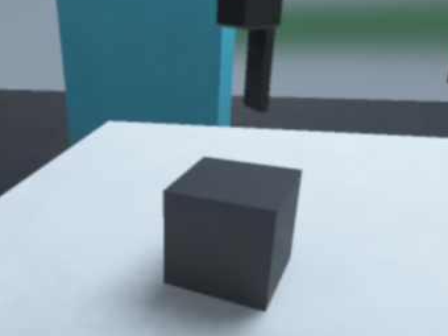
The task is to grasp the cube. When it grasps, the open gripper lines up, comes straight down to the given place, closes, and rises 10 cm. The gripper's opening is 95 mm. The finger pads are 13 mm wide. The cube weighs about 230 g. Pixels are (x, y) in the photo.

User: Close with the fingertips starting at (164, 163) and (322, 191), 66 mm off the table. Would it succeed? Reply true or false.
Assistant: false
